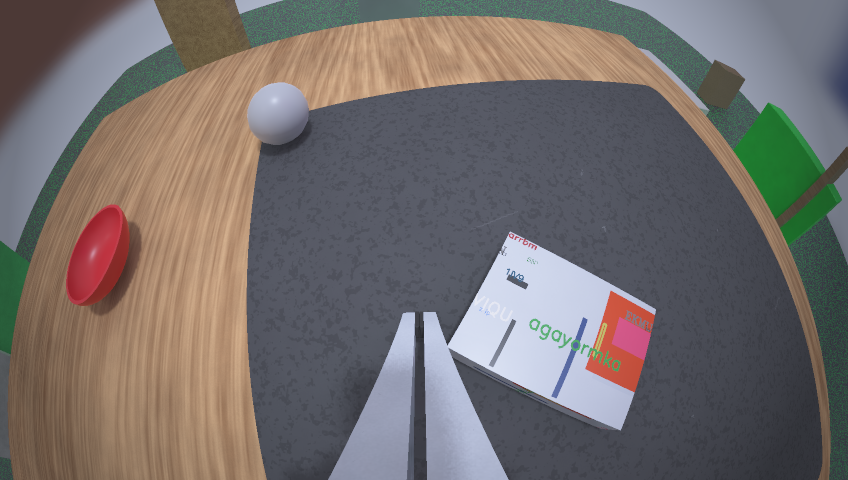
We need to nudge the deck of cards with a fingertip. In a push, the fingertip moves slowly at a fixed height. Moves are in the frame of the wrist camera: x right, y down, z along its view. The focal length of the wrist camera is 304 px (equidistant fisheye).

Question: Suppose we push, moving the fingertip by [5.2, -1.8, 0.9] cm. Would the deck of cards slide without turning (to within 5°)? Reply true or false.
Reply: false
